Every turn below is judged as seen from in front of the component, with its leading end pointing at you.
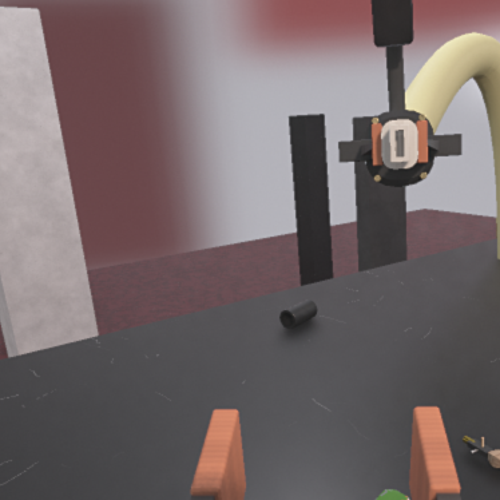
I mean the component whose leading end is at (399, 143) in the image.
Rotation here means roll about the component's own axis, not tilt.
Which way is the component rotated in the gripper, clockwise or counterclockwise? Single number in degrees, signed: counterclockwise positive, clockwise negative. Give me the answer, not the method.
0
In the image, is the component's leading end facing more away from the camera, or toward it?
toward
